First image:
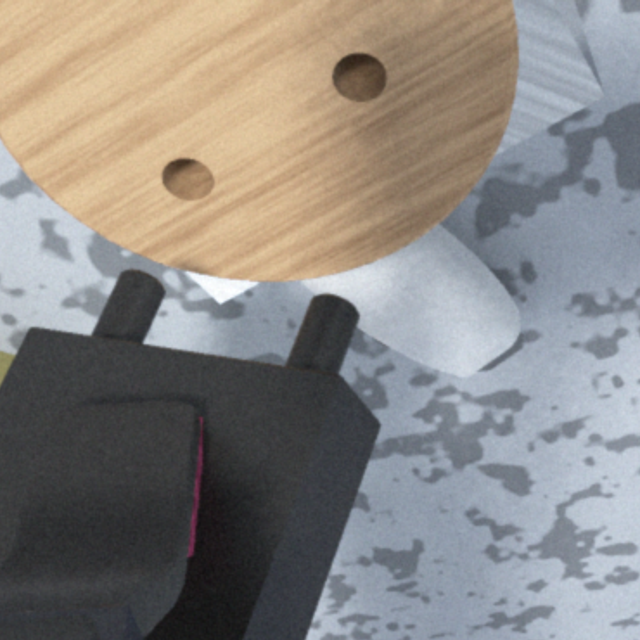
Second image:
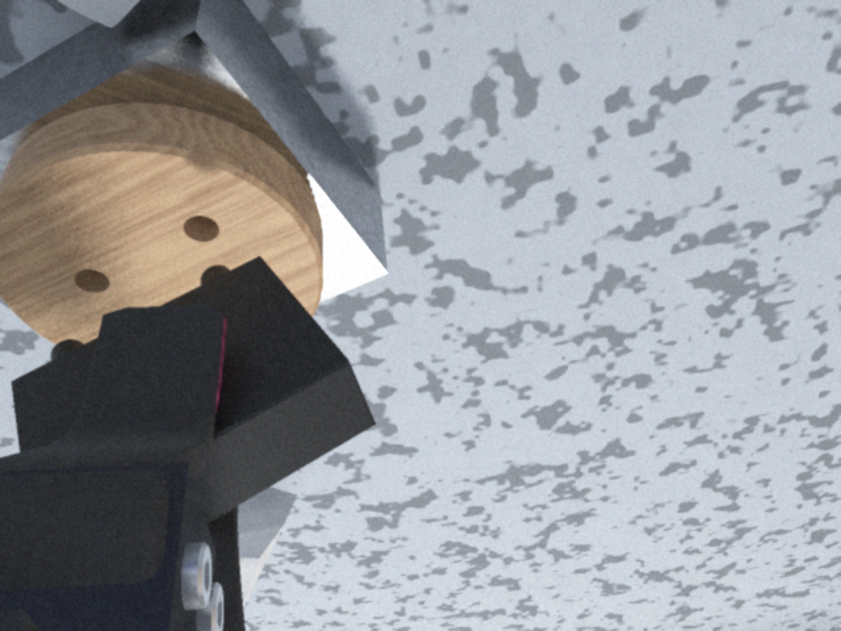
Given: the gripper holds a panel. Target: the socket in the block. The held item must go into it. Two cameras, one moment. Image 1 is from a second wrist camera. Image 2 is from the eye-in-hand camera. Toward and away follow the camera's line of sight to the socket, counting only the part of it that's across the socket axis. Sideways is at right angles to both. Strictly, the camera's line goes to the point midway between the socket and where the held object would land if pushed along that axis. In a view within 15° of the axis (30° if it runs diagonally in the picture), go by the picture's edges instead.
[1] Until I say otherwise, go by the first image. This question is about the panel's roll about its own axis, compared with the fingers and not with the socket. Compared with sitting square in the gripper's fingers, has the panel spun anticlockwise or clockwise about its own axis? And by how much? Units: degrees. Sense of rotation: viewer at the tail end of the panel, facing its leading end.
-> anticlockwise, 11°
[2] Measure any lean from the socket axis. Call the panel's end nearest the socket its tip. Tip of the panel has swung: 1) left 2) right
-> 2
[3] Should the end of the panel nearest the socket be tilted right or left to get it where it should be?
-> left
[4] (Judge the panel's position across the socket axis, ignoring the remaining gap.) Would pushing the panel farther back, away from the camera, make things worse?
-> Yes
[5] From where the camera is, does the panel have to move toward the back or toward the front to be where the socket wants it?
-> front
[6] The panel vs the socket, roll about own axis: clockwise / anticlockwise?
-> clockwise
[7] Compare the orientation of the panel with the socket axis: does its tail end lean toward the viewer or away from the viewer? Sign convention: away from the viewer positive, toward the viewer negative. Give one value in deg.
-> 25
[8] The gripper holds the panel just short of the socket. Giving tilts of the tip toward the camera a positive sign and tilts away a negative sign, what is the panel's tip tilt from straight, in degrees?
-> +25°
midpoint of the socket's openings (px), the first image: (271, 130)
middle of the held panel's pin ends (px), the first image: (237, 291)
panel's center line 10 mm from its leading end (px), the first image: (205, 366)
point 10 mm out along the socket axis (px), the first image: (268, 177)
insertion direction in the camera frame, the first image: [-0.09, -0.74, 0.66]
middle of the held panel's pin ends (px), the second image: (144, 315)
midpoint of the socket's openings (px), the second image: (145, 255)
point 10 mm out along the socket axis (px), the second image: (138, 292)
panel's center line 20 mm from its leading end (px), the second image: (169, 369)
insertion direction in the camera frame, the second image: [-0.09, -0.74, 0.66]
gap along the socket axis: 22 mm
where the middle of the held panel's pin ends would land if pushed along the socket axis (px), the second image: (160, 228)
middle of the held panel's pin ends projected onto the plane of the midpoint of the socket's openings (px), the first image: (246, 178)
